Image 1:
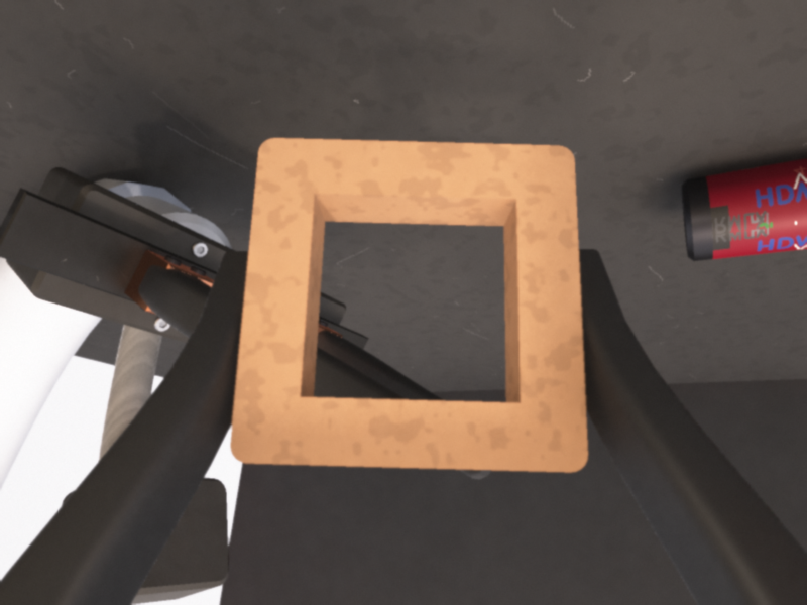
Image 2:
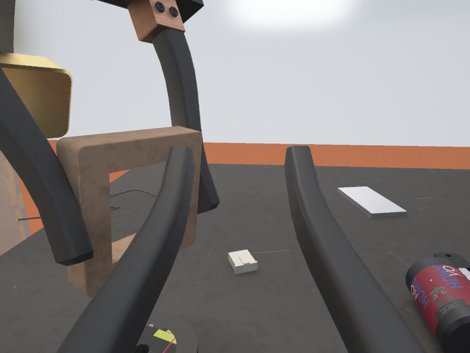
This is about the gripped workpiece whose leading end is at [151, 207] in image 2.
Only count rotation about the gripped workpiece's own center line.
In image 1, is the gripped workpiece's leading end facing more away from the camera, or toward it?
away
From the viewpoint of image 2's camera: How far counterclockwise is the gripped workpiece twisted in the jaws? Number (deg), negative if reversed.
2
